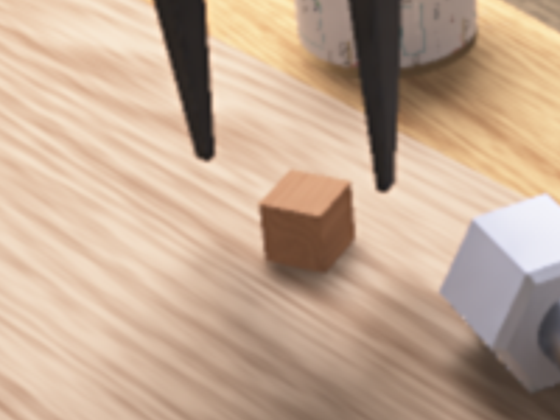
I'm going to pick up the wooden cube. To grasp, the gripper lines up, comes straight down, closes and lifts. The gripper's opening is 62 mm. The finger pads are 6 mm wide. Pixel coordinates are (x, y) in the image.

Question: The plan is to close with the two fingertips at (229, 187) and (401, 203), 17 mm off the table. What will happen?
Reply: It's held firmly, and lifts cleanly.
